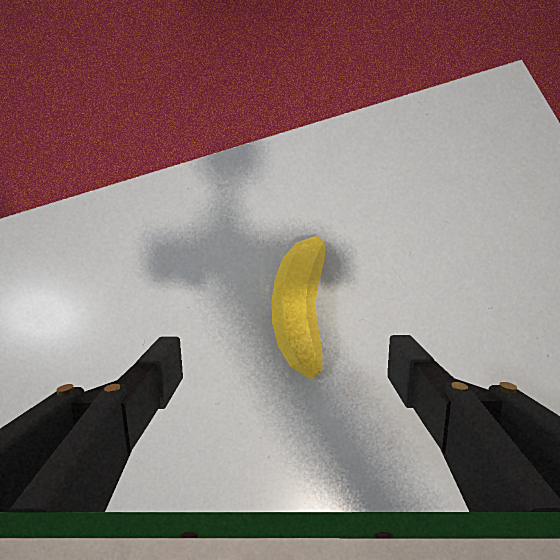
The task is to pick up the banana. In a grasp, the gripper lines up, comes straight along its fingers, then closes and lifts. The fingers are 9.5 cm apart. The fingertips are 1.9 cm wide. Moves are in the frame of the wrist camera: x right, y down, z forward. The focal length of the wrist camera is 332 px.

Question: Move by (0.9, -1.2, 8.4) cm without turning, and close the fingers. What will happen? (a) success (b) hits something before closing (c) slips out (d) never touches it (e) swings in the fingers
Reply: d

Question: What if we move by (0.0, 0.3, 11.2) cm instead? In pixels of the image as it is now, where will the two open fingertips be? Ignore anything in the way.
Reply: (223, 328) and (342, 327)

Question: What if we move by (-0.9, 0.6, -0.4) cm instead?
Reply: (158, 373) and (371, 372)
